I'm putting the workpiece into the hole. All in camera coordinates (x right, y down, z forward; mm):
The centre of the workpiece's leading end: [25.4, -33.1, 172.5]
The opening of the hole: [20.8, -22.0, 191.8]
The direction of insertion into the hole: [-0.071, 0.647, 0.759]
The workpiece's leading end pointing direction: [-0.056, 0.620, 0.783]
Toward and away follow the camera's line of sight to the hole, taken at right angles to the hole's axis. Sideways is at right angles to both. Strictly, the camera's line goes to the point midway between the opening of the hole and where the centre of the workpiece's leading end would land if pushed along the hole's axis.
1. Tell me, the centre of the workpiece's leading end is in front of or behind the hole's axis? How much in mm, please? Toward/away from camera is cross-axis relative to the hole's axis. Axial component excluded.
in front, 3.3 mm
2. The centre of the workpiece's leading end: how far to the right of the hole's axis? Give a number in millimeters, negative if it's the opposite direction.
3.9
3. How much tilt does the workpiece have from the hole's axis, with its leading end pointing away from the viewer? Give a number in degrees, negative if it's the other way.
2
